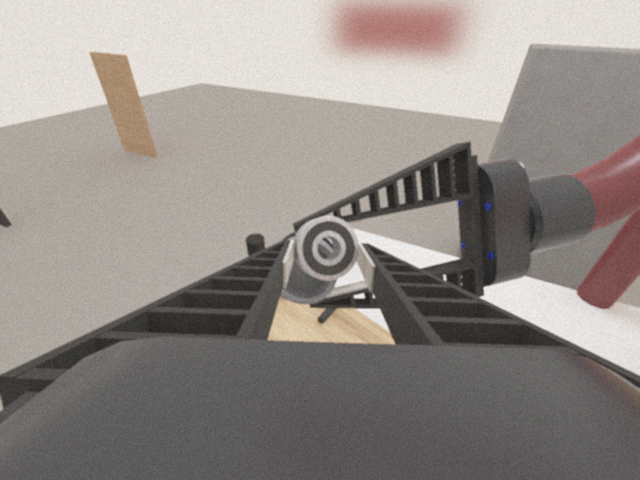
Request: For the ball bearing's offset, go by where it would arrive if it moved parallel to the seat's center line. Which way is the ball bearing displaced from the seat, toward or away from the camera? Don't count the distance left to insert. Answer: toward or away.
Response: toward
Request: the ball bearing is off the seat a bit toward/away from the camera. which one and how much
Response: toward, 18 mm
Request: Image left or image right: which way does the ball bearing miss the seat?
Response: Image right
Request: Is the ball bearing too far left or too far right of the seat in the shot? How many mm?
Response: Right, 10 mm
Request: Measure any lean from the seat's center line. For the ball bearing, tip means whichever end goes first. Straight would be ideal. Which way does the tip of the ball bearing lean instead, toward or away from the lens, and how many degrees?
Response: Away from the lens, 13°
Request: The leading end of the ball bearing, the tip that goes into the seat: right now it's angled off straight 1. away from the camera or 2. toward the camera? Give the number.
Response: 1
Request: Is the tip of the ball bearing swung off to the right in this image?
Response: No.
